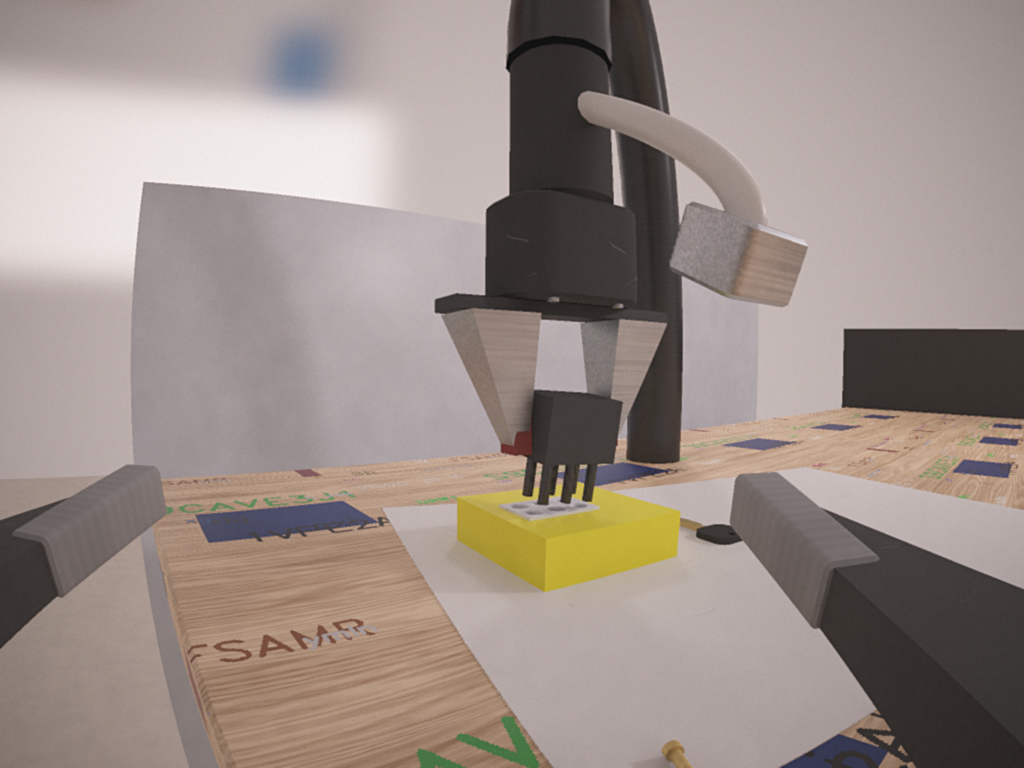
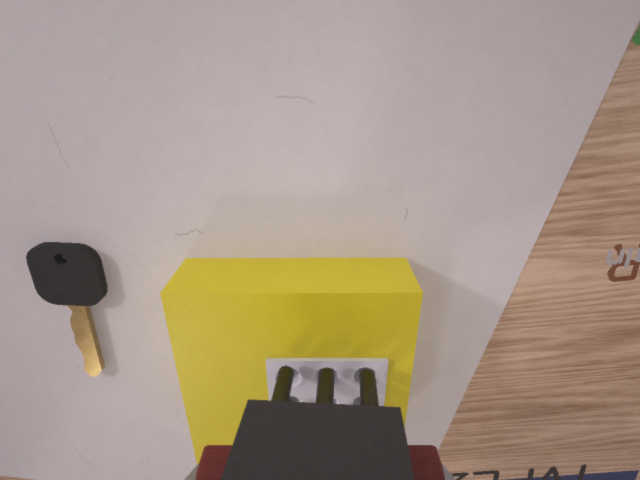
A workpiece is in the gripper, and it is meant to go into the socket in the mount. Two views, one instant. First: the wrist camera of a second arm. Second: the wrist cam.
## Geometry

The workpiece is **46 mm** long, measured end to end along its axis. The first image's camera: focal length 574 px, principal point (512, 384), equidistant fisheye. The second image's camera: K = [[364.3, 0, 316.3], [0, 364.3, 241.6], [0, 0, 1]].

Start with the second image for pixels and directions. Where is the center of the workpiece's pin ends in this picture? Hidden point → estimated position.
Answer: (326, 390)
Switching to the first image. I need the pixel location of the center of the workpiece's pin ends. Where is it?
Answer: (557, 498)
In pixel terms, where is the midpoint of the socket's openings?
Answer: (549, 506)
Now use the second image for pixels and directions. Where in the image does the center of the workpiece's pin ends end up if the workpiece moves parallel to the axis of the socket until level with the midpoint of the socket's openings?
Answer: (326, 378)
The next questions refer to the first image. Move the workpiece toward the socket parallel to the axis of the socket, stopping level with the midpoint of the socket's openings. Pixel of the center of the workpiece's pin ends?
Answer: (557, 508)
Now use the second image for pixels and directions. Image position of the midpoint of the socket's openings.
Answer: (326, 391)
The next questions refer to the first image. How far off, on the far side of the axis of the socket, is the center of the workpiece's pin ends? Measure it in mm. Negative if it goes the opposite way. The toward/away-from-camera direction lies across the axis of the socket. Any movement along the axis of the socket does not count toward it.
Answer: -4.5
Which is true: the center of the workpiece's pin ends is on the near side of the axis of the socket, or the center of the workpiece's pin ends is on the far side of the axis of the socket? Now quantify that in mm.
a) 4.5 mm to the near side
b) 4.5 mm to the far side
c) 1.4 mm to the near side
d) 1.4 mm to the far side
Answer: a
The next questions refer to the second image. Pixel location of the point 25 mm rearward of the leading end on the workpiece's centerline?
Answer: (321, 465)
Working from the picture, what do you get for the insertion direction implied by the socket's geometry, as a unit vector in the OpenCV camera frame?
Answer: [0.01, -0.41, 0.91]
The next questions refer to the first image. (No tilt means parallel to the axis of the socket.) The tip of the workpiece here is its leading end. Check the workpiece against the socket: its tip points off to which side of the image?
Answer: Left
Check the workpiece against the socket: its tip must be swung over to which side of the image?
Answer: Right
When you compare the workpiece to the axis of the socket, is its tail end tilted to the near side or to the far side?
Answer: near side
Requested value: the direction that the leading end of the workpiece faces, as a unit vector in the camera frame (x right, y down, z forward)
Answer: [-0.12, 0.99, 0.09]
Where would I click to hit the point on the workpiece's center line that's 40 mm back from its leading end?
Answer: (570, 409)
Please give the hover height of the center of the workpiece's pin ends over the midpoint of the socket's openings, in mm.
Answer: 4.8 mm
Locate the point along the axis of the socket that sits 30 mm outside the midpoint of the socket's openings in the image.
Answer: (550, 440)
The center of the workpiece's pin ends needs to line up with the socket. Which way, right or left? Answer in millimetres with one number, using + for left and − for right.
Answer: 3.5
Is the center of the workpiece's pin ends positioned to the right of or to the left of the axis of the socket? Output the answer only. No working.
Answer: right
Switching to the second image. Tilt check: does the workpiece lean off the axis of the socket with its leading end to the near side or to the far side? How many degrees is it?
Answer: far side, 5.8°
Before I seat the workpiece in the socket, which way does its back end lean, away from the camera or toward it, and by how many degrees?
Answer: Toward the camera, by 5.8 degrees.
